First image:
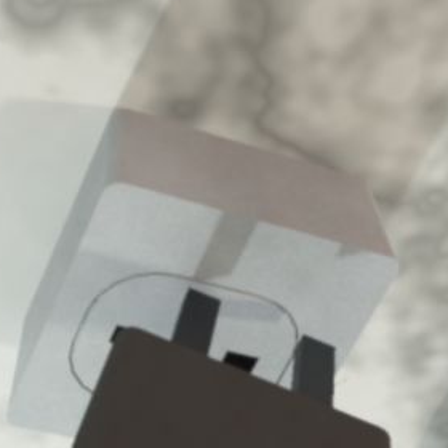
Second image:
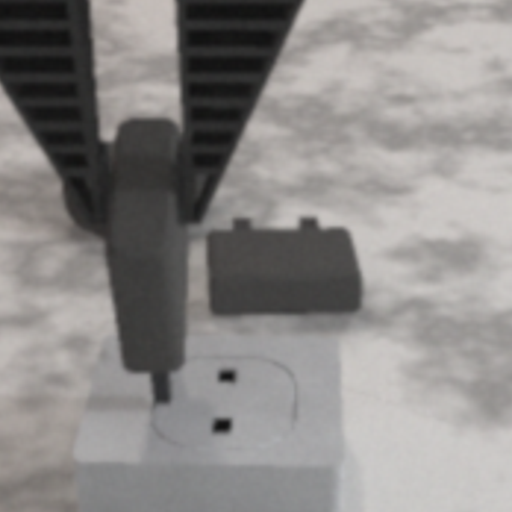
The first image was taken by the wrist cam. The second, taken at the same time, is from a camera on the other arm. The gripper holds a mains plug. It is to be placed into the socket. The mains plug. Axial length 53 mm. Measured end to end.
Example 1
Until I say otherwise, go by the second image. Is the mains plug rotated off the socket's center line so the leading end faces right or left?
right
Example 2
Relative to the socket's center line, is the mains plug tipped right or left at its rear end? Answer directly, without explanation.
left
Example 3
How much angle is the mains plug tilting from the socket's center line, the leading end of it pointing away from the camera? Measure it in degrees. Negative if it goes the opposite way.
15
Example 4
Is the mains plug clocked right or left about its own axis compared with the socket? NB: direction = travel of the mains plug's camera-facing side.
right
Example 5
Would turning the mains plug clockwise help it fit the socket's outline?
Yes.
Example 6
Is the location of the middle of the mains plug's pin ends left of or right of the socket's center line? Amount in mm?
left, 13.8 mm
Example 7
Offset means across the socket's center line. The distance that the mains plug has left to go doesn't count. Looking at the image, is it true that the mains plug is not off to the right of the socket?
Yes
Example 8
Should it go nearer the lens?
Yes
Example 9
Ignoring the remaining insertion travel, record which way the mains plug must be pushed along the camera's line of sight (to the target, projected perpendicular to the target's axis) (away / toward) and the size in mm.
Toward, 9.4 mm
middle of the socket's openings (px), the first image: (185, 350)
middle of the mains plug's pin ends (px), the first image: (258, 323)
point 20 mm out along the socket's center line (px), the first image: (189, 447)
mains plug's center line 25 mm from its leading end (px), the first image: (239, 435)
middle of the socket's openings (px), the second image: (224, 399)
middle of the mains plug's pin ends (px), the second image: (164, 363)
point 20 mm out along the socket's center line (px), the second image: (223, 324)
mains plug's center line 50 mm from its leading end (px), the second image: (144, 191)
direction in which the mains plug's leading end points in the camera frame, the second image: [0.01, 0.63, 0.77]
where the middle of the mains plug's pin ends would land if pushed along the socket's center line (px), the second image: (165, 380)
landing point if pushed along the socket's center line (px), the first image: (255, 302)
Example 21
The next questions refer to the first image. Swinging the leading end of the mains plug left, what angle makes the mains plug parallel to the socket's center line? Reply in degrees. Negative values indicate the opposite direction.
13
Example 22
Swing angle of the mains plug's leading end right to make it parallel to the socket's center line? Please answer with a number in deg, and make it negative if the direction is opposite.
-13
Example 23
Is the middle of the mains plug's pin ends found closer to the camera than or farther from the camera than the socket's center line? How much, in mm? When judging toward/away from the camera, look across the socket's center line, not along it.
closer, 9.5 mm
